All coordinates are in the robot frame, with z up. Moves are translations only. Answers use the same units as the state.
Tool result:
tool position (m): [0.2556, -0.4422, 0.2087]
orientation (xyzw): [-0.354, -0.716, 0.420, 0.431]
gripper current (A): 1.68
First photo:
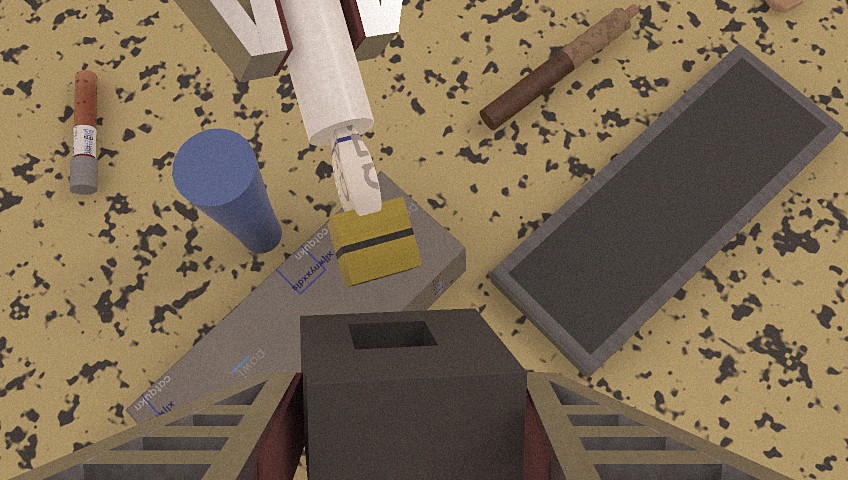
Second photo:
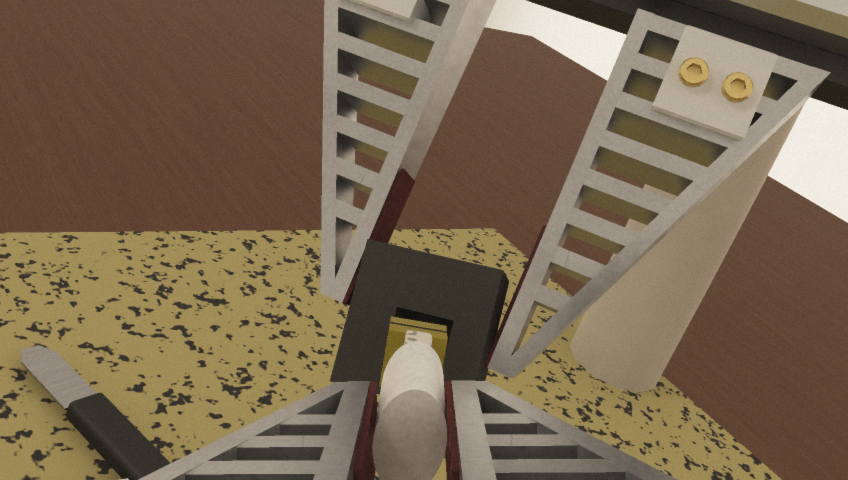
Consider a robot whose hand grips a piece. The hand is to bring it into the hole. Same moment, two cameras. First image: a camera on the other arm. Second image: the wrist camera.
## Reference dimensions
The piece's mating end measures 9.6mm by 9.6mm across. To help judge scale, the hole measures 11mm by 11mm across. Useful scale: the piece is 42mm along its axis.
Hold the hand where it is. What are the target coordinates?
[0.2556, -0.4422, 0.2087]
